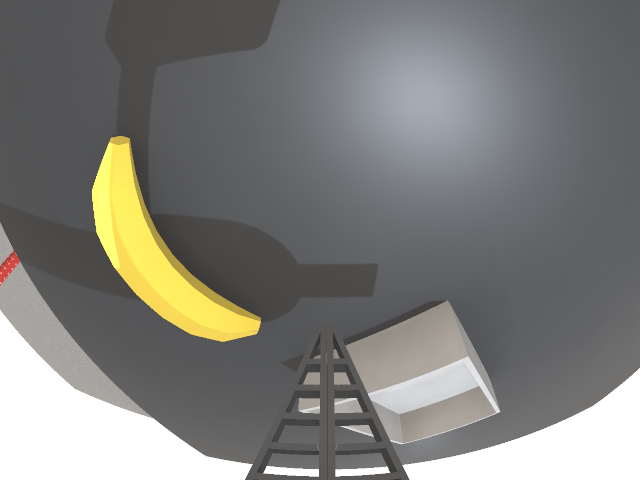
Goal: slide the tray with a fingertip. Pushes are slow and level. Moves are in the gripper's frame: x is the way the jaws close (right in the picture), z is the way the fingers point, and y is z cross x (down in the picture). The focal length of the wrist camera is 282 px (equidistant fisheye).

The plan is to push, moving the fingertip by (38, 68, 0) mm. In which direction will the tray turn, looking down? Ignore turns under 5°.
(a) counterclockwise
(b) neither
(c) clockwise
b

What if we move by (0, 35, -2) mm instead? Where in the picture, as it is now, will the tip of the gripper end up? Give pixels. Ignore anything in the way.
(326, 368)

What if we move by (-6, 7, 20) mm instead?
(315, 306)

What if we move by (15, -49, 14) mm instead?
(364, 224)

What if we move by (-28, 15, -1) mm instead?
(270, 347)

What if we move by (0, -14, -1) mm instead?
(326, 313)

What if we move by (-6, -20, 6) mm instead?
(314, 292)
